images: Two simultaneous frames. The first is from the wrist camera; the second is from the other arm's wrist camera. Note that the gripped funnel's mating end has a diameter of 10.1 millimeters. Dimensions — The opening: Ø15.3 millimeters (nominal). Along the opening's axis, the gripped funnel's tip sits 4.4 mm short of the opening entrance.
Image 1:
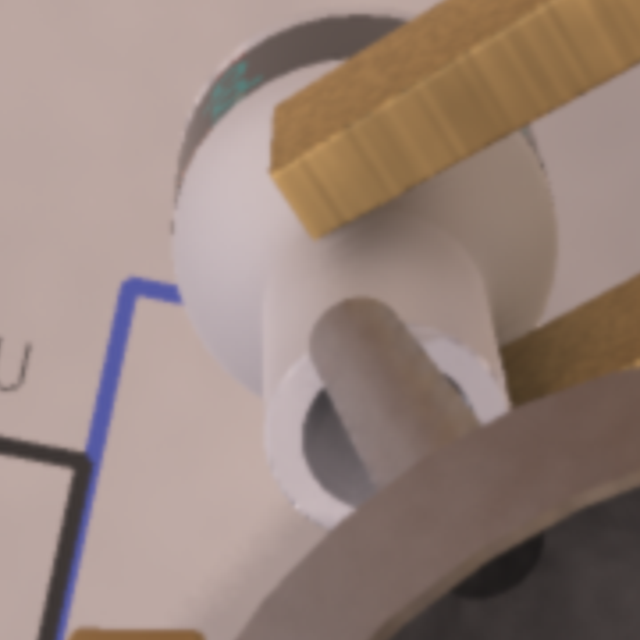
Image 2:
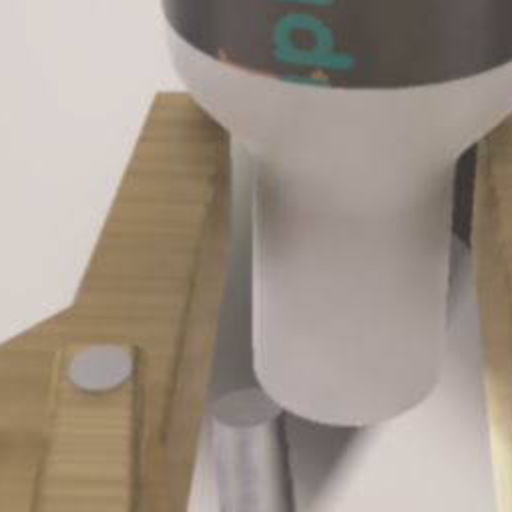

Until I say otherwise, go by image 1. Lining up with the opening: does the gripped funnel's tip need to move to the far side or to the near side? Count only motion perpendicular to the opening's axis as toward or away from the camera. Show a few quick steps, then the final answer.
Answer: Image 1: tip at (356, 341), opening at (390, 436)
Image 2: tip at (248, 407), opening at (348, 359)
Let g be the gap along the axis, d the offset away from image 1's camera, and s the offset to the right in image 1
s ≈ -2.0 mm
In image 1 it looks -8.2 mm out along the axis: 0.45 g + 0.89 d + 0.01 s = -8.2
In image 2 it looks 5.4 mm out along the axis: 0.76 g - 0.28 d + 0.58 s = 5.4
Solving: g = 4.4 mm, d = -11.4 mm
Answer: Far side
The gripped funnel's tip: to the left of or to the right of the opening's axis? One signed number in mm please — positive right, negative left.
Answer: -2.0
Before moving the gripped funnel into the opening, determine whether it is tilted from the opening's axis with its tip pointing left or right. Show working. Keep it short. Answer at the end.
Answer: Tip at (356, 341)
30 mm back along its center line: (458, 501)
If it were straight, that would be at (372, 512)
The difference has a component of 86.7 px right
At about 13.89 px/mm, that's 86.7 / 13.89 = 6.2 mm
Its rear end leans asin(6.2 / 30) = 12° that way, so its tip points left
Answer: Left
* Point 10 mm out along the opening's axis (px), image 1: (396, 490)
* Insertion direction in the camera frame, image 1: [-0.19, -0.40, 0.90]
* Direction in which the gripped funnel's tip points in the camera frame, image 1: [-0.39, -0.38, 0.84]
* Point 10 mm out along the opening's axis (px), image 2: (346, 428)
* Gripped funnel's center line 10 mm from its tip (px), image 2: (255, 486)
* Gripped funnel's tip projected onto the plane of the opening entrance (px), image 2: (247, 376)
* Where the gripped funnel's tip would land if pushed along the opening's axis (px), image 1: (354, 320)
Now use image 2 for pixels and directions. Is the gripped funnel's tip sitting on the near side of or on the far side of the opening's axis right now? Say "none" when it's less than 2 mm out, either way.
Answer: Near side
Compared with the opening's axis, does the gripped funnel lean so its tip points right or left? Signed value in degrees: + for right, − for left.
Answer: -5
